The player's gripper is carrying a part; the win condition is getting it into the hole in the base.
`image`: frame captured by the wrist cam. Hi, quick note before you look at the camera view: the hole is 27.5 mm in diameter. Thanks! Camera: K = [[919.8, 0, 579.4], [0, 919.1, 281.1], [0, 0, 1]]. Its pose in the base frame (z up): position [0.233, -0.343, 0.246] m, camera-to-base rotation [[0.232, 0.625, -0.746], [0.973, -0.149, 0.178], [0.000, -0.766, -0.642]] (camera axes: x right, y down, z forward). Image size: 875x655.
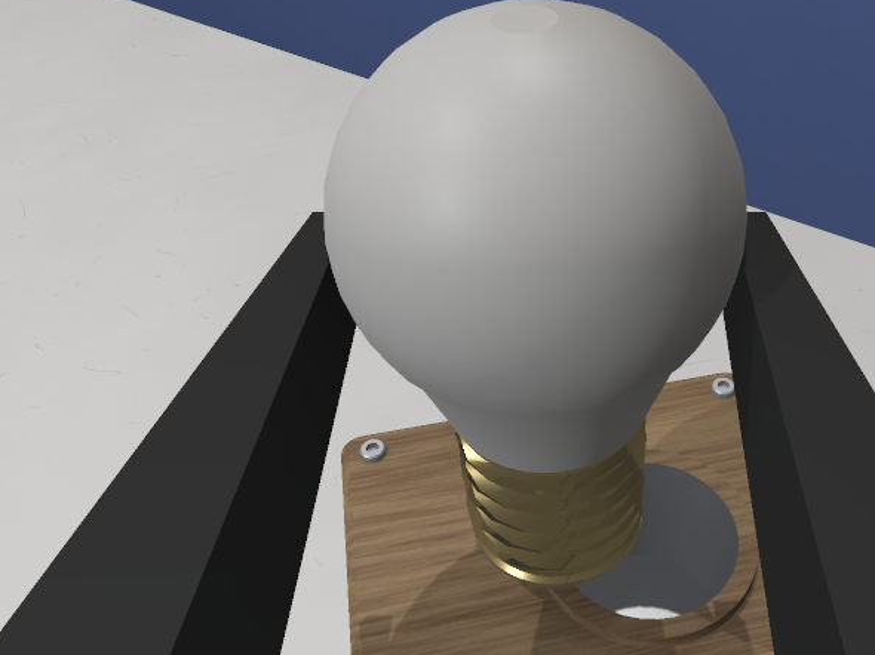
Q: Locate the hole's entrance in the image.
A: (646,534)
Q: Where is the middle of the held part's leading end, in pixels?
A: (557,515)
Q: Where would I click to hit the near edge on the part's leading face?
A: (552,585)
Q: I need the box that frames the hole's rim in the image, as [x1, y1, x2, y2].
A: [556, 463, 738, 618]
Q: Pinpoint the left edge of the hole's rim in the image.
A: (555,531)
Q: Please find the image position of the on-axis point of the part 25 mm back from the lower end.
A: (549,399)
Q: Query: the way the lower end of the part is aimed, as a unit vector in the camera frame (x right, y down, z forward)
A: [0.02, 0.77, 0.63]
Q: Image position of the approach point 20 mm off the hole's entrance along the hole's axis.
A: (653,448)
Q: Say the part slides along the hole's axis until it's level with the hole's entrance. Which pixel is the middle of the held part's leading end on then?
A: (557,527)
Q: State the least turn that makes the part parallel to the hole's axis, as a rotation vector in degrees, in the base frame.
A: [-1, 1, 0]
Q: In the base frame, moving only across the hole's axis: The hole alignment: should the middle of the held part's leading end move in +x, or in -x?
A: +x
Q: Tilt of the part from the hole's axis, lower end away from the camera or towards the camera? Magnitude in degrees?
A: 1° towards
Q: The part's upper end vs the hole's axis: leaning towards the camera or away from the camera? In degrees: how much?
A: 1° away
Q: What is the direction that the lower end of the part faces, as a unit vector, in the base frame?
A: [0.02, 0.02, -1.00]
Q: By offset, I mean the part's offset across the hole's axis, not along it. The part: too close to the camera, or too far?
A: Too far
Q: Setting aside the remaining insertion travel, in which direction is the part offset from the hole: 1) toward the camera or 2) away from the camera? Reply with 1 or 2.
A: 2
